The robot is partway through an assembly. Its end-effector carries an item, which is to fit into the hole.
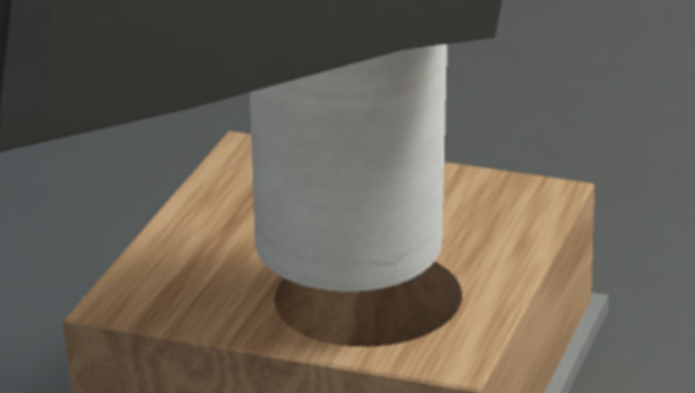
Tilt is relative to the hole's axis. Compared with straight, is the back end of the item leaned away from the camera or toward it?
Toward the camera
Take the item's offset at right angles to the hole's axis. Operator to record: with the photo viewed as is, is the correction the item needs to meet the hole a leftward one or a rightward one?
Rightward
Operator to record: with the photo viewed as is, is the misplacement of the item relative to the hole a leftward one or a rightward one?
Leftward
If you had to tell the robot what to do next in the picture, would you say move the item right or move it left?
I'd say move it right.
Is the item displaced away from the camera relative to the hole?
No
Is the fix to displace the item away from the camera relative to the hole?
Yes
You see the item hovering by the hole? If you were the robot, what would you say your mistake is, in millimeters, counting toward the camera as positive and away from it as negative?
+2 mm
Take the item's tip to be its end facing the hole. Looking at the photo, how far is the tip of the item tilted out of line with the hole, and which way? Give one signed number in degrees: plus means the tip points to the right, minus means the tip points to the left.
-2°
